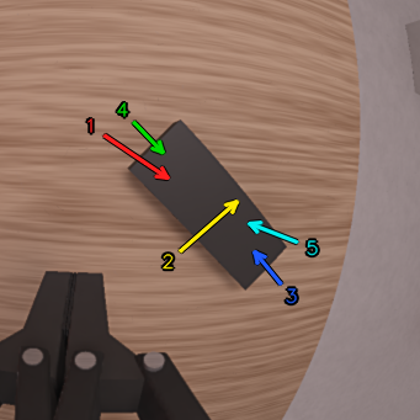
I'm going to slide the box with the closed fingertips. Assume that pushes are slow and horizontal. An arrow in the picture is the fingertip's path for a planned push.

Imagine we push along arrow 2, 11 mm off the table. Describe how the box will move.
It slides, and turns counterclockwise by about 35° (seen from above).
